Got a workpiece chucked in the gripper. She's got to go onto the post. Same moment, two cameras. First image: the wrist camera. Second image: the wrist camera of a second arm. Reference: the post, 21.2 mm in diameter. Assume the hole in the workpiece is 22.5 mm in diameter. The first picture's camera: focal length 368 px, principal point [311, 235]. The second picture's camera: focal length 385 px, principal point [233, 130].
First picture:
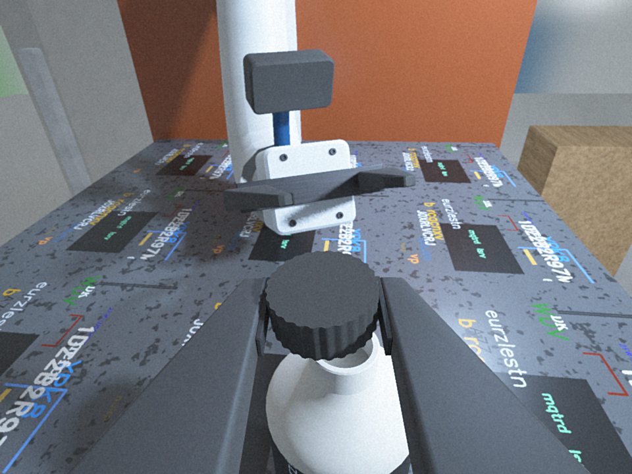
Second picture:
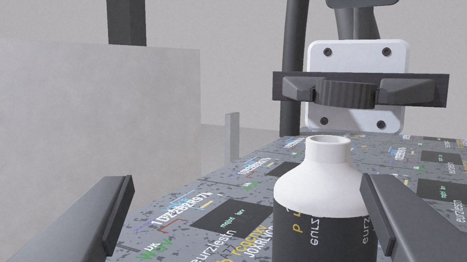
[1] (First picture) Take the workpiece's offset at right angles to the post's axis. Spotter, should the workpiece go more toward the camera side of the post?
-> No

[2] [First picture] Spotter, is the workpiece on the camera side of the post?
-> Yes

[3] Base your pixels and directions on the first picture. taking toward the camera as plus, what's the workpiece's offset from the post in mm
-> +4.9 mm

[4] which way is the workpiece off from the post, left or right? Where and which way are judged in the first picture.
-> left

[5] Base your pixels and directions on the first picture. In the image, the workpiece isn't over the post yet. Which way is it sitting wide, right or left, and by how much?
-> Left, 5.5 mm

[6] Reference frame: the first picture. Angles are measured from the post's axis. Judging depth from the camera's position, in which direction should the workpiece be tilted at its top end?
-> Away from the camera's position

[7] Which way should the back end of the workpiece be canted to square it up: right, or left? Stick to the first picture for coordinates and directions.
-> It should be canted right.

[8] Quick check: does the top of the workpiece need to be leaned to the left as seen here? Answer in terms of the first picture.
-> No.
